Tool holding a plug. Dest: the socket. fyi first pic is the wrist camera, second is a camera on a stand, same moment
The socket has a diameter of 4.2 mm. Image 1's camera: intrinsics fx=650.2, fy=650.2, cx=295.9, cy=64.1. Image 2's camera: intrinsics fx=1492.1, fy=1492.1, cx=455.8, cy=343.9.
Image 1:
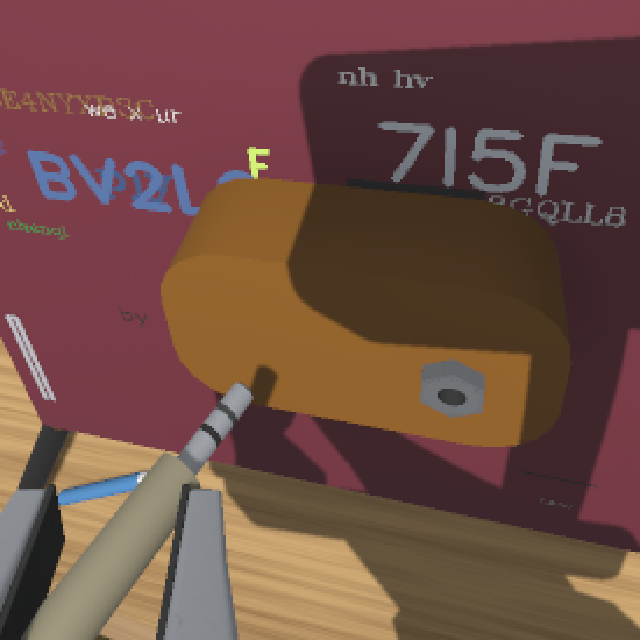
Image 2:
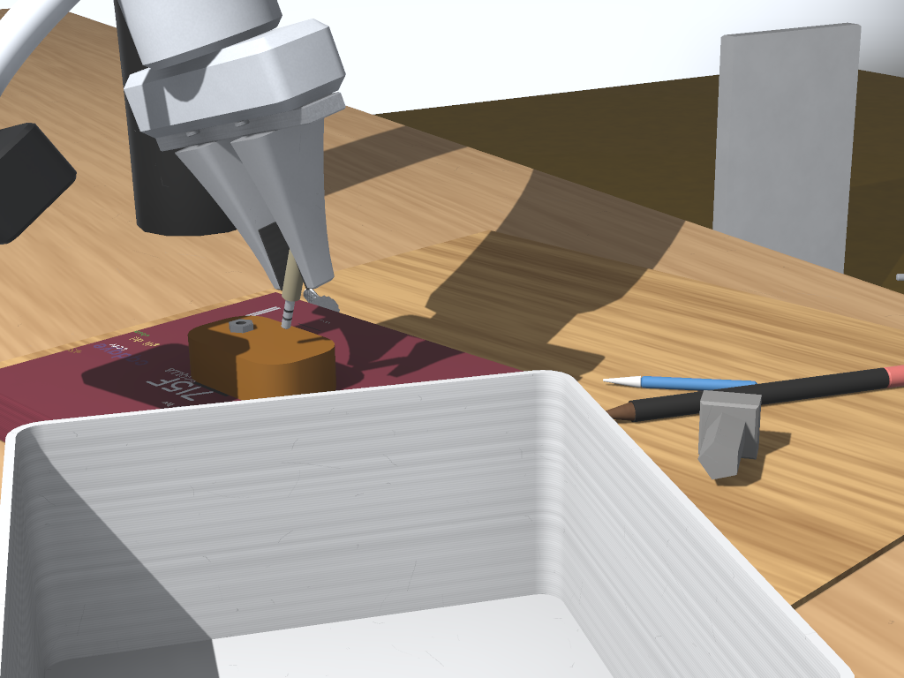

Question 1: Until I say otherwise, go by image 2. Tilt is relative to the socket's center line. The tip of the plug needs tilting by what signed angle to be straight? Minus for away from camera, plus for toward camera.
+17°
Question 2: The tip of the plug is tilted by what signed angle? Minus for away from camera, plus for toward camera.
-17°
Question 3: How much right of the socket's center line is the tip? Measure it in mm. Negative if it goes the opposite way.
17
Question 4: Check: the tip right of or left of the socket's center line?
Right
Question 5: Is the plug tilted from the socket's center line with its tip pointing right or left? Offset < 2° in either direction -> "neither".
Left
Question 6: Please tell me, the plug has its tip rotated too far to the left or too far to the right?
Too far to the left.
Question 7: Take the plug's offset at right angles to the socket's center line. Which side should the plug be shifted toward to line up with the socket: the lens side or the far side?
the far side
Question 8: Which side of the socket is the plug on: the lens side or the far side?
the lens side
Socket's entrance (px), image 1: (451, 396)
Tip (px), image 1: (245, 389)
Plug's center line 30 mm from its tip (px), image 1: (87, 596)
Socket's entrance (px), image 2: (240, 322)
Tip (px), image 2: (285, 327)
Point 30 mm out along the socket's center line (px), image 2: (236, 248)
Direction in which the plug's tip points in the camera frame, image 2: [-0.20, 0.81, 0.55]
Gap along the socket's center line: 5 mm
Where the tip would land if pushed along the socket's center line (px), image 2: (286, 340)
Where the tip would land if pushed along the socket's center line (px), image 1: (255, 357)
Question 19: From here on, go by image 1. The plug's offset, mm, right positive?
-30 mm
